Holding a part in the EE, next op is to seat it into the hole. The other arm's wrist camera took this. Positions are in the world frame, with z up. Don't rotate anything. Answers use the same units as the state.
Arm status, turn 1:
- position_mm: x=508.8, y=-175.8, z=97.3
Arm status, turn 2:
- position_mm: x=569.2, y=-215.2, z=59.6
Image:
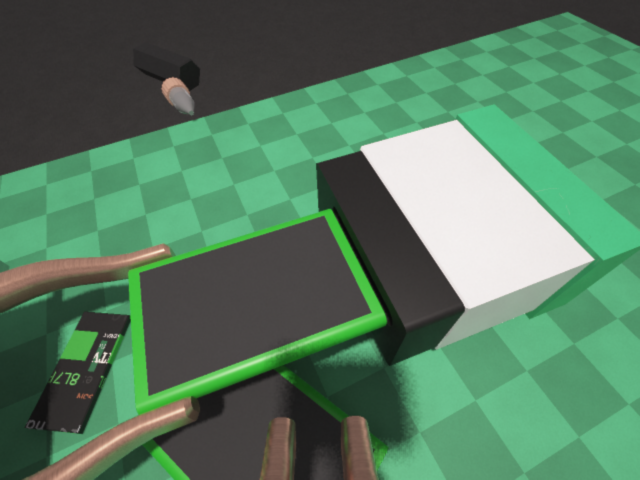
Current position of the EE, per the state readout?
x=569.2, y=-215.2, z=59.6
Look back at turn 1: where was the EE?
x=508.8, y=-175.8, z=97.3
